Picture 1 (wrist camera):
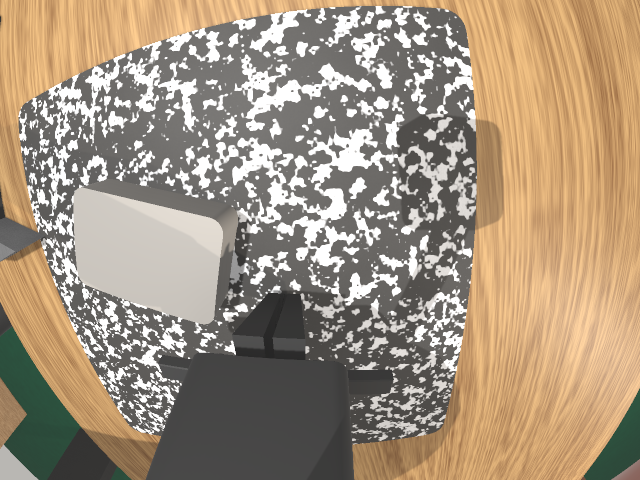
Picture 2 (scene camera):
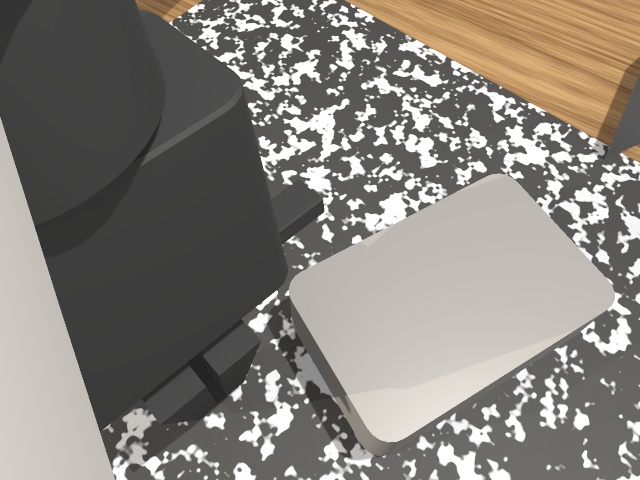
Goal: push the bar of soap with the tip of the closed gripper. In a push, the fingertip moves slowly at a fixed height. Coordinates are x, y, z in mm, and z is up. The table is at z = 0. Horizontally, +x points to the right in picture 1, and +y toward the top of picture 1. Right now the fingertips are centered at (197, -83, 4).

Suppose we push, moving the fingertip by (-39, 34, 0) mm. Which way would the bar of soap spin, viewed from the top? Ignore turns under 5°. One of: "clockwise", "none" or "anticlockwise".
anticlockwise

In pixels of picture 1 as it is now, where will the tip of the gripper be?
(204, 237)

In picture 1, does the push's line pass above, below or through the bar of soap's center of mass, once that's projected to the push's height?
Above it
